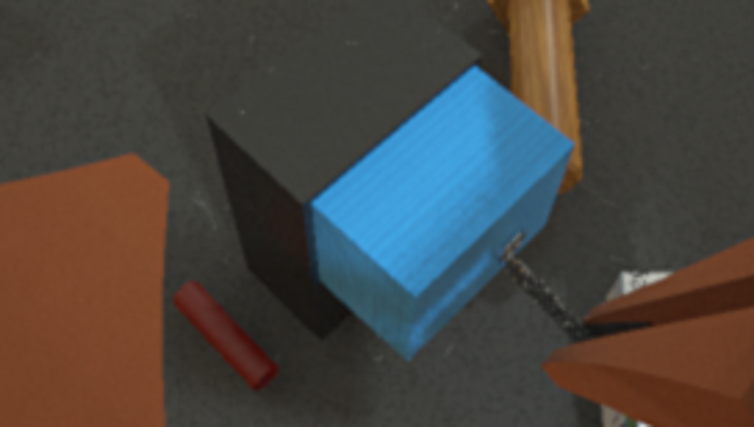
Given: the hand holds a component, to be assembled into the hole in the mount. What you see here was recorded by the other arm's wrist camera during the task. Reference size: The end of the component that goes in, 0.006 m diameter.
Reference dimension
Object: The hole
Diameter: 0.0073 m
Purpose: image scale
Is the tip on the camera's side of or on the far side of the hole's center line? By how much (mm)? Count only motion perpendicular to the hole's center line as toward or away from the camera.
Unclear from this view: probably between 12 mm to the camera's side and 6 mm to the far side. I'd look again from closer, or from another side.

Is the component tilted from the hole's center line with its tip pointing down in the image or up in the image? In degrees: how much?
Up, 5.2 degrees

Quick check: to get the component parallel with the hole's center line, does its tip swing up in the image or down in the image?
Down

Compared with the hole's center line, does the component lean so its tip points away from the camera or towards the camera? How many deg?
Hard to tell from this view: somewhere between 25.0 degrees towards and 6.0 degrees away. I'd look again from closer, or from another side.
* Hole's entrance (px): [512, 248]
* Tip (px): [507, 259]
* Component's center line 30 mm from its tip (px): [578, 332]
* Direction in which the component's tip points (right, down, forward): [-0.66, -0.67, 0.33]
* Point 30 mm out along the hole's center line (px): [589, 312]
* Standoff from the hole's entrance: 1 mm
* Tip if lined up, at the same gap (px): [516, 250]
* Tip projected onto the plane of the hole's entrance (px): [504, 257]
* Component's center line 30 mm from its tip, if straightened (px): [584, 325]
